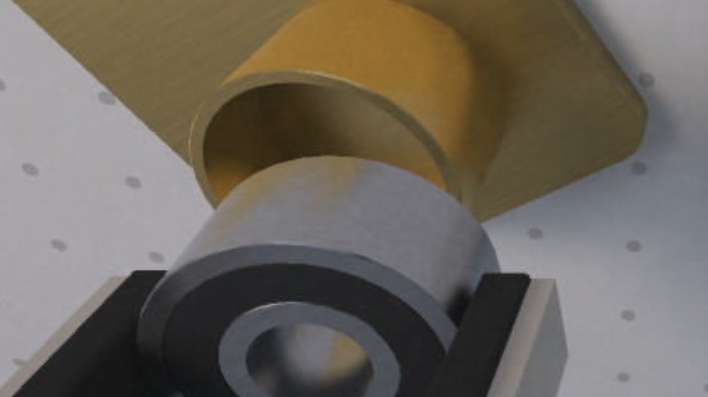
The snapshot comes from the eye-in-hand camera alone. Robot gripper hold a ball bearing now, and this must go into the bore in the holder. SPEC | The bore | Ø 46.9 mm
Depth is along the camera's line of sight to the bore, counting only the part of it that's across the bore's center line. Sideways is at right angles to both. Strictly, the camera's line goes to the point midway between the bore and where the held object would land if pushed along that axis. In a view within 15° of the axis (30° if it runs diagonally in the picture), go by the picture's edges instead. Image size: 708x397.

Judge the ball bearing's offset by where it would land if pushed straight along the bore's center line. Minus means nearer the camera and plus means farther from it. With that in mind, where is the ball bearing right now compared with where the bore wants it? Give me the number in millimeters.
-15.2 mm
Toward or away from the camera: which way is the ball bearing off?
Toward the camera
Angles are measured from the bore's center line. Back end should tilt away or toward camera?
away
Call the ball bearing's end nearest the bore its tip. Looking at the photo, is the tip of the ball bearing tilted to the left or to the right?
To the left.
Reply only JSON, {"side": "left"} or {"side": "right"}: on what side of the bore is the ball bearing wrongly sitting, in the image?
{"side": "right"}
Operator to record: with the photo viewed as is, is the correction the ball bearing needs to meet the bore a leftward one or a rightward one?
Leftward
